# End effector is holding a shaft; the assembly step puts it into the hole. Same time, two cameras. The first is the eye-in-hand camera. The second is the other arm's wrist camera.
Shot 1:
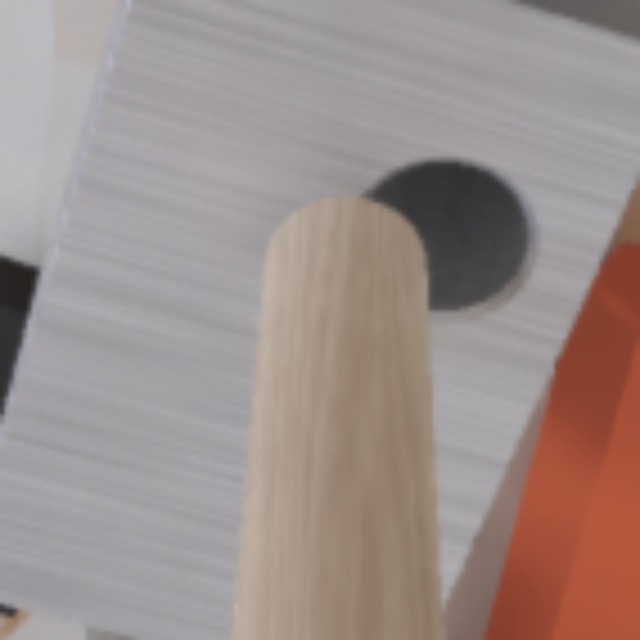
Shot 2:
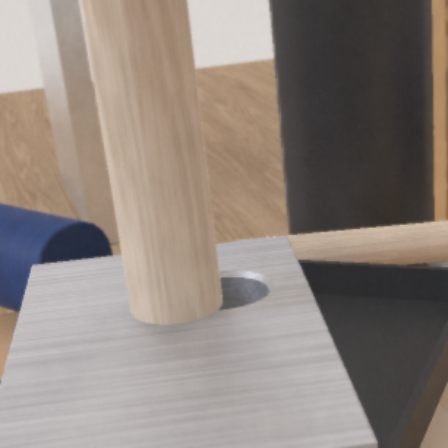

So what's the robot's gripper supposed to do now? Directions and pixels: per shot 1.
Shift the shaft 8.6 mm right and 2.2 mm towards the camera. Then slide it straight in.
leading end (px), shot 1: (345, 267)
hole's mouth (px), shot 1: (442, 243)
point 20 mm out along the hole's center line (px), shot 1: (449, 369)
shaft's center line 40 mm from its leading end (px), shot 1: (339, 552)
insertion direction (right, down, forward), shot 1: [0.04, -0.52, 0.85]
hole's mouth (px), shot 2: (221, 289)
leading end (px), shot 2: (177, 305)
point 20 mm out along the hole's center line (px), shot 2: (207, 168)
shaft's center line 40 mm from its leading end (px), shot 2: (139, 40)
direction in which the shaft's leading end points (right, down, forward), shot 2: [0.07, 0.89, 0.45]
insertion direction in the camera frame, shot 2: [0.07, 0.89, 0.45]
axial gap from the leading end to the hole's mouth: 0.2 mm
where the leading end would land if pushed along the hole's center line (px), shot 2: (177, 306)
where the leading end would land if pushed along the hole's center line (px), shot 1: (345, 266)
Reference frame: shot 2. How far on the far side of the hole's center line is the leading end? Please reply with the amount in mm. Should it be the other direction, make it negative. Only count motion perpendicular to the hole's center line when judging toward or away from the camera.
-5.0
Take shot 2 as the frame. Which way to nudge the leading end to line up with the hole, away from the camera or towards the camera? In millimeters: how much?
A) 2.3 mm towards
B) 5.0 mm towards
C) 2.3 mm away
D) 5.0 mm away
D
